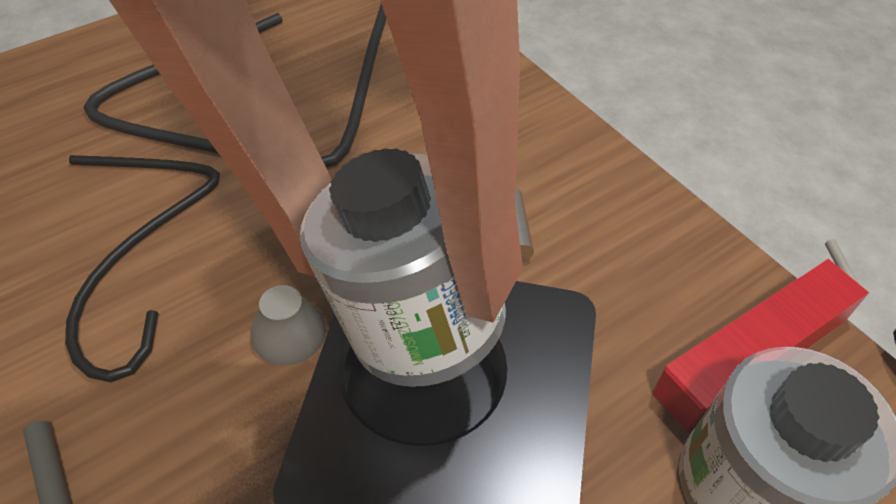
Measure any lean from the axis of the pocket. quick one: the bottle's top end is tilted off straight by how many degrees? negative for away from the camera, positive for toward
-6°
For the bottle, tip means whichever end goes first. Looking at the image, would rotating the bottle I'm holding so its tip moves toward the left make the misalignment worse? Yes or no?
No
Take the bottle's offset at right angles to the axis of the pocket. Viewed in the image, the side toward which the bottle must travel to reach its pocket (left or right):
Left
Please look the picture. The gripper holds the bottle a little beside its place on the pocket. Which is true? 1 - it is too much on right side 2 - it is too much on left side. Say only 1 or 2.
1
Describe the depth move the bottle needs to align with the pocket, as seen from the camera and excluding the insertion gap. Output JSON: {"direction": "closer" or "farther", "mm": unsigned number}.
{"direction": "closer", "mm": 4.0}
